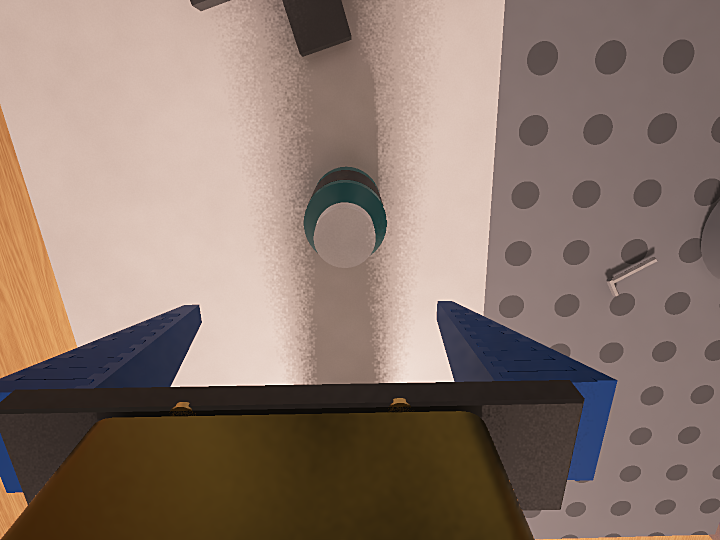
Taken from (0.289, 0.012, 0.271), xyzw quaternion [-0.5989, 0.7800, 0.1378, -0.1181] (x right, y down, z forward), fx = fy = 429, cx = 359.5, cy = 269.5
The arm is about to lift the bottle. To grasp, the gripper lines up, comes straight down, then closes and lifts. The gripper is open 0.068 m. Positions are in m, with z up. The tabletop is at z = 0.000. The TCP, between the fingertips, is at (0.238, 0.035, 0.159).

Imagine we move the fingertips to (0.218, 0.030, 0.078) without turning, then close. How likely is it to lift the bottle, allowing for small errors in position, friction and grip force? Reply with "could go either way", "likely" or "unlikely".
unlikely

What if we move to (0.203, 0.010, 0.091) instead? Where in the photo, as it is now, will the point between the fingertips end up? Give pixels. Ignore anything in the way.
(403, 299)

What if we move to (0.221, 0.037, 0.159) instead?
(328, 361)

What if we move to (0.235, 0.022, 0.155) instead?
(364, 302)

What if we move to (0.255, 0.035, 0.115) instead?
(314, 220)
